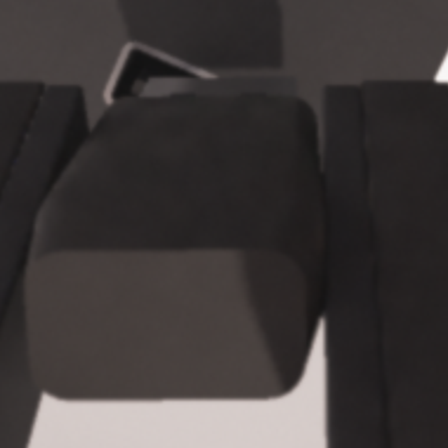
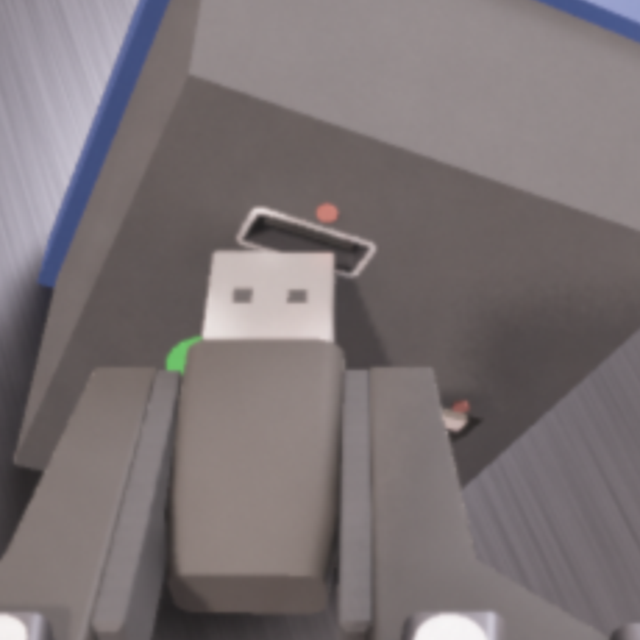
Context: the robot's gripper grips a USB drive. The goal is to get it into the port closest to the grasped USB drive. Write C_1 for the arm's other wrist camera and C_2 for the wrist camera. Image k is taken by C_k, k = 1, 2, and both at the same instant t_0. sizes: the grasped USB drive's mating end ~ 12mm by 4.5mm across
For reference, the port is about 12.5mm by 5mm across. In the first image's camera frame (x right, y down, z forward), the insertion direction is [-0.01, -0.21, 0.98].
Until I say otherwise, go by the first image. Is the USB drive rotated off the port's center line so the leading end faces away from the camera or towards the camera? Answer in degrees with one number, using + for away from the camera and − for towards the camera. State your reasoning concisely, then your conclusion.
If it were straight, the USB drive would be seen about 17° from end-on
It's seen about 17° from end-on
Its back end leans 17 - 17 = 0°
Answer: 0
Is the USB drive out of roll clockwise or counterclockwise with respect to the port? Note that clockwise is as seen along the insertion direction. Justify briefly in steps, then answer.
Across its leading end, its midline runs from (149, 103) to (298, 102)
Matched to the port, that would run from (155, 73) to (291, 132)
So it's rolled about 25° counterclockwise
Answer: Counterclockwise
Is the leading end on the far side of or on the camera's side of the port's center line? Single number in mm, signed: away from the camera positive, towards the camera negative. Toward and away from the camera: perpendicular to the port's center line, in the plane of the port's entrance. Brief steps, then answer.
The first image: leading end at (224, 103), port at (189, 102)
The second image: leading end at (275, 265), port at (306, 243)
Let g be the gap along the axis, d the offset away from the first image's camera, and s the offset to the right in the first image
s ≈ 2.7 mm
In the first image it looks -0.9 mm out along the axis: 0.31 g + 0.95 d - 0.05 s = -0.9
In the second image it looks 2.4 mm out along the axis: 0.76 g - 0.63 d - 0.16 s = 2.4
Solving: g = 2.4 mm, d = -1.6 mm
Answer: -1.6
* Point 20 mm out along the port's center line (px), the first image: (154, 194)
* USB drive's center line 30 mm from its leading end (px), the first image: (179, 276)
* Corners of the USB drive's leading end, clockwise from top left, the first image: (148, 76), (298, 76), (298, 129), (150, 130)
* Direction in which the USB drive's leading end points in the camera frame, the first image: [-0.01, -0.21, 0.98]
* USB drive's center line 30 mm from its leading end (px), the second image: (253, 538)
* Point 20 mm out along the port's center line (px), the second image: (296, 410)
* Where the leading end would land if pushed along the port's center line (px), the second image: (276, 247)
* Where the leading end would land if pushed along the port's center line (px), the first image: (226, 94)
